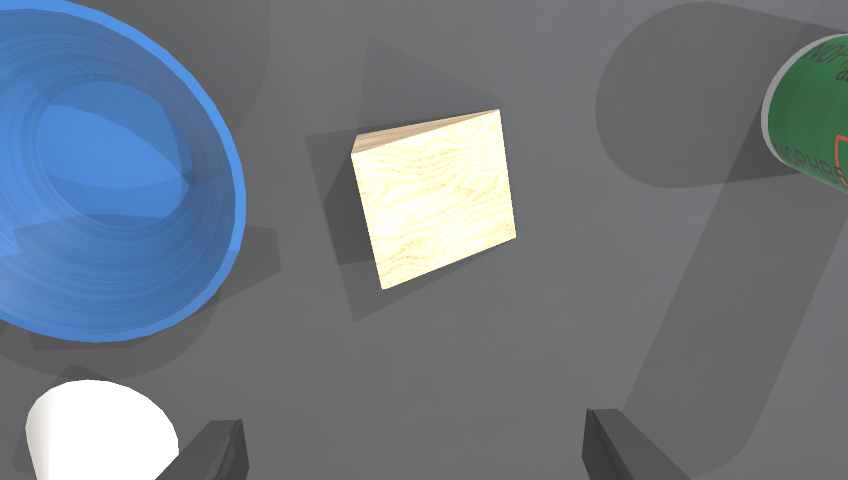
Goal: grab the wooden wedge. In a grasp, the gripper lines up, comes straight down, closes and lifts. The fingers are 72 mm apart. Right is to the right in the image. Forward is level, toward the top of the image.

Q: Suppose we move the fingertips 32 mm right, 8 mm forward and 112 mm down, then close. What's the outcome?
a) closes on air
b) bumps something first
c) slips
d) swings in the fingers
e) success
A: b

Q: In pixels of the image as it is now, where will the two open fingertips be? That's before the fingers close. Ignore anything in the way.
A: (399, 221) and (589, 216)

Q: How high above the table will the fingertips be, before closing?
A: 19 mm

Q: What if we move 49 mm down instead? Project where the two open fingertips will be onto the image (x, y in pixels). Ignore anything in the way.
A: (286, 326) and (538, 319)

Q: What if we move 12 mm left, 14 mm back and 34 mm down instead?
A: (236, 399) and (501, 391)

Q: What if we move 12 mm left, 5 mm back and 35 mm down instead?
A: (232, 367) and (501, 359)

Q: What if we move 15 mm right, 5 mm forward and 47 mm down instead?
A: (336, 312) and (591, 305)

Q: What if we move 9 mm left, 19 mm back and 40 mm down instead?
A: (256, 401) and (510, 394)

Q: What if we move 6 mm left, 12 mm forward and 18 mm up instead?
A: (178, 457) and (581, 445)

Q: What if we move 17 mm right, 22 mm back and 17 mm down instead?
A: (341, 465) and (625, 456)
